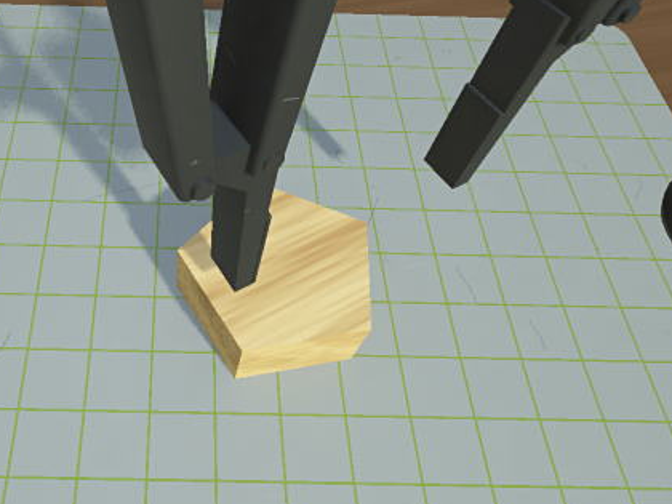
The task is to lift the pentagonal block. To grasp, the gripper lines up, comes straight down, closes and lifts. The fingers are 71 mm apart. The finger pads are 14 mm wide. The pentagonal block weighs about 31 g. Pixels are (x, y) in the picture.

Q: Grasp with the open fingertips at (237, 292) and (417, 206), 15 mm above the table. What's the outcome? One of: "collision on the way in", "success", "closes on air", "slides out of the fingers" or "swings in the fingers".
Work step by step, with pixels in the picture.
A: Way in: a finger hits the pentagonal block at (250, 298).
Answer: collision on the way in
